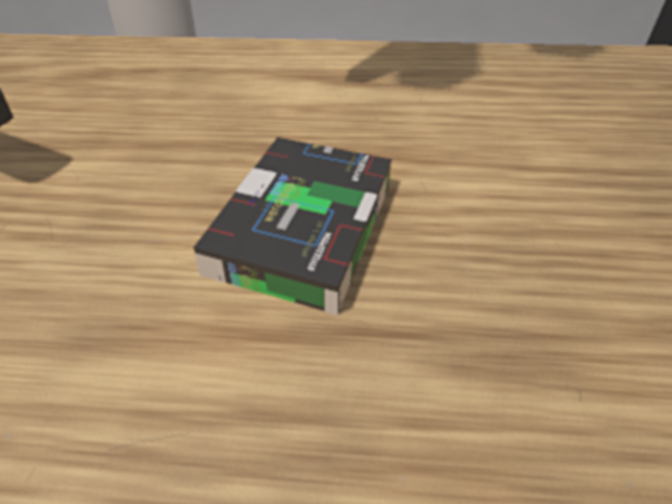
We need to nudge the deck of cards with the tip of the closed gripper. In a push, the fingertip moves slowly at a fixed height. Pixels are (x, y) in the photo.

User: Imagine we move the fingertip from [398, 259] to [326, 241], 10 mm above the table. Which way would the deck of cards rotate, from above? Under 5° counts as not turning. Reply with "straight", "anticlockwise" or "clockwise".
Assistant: clockwise
